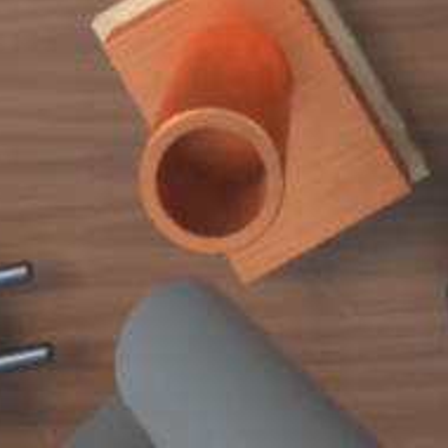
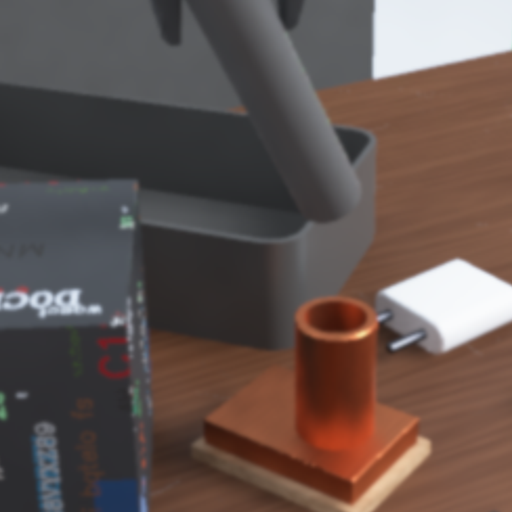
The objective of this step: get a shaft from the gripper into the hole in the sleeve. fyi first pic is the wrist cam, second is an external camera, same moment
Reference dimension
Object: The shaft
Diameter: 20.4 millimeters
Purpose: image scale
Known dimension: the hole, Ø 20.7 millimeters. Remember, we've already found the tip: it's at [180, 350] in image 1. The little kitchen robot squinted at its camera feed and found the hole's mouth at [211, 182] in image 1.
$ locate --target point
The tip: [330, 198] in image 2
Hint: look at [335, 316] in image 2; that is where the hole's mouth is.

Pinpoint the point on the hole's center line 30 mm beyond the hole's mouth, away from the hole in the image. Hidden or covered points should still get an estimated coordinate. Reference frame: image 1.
[192, 274]
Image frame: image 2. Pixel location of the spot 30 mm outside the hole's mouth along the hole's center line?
[336, 235]
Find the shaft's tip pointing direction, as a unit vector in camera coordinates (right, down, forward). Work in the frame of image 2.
[0.38, 0.61, 0.69]
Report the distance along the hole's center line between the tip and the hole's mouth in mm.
40.2 mm
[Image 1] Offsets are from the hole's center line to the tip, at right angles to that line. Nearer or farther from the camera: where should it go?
nearer
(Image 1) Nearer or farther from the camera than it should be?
farther
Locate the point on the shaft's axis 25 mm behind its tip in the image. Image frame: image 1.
[244, 425]
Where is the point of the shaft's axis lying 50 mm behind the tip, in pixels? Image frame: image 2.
[273, 87]
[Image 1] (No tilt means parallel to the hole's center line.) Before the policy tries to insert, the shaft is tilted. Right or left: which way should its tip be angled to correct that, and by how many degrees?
Right, 24 degrees
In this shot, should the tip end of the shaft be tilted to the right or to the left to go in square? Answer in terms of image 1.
It should be tilted to the right.
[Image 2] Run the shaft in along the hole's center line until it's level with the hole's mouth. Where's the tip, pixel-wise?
[329, 308]
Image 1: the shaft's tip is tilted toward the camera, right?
no
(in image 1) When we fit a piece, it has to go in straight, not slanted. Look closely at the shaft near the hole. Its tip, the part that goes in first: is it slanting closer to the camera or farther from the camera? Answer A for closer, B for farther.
B
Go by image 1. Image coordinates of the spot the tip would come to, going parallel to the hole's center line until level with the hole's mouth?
[208, 213]
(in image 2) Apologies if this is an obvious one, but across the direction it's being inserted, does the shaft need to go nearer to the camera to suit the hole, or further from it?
nearer
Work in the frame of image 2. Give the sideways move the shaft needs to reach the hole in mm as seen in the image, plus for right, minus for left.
+2.1 mm
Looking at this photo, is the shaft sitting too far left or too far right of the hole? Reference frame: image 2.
It's sitting too far left.
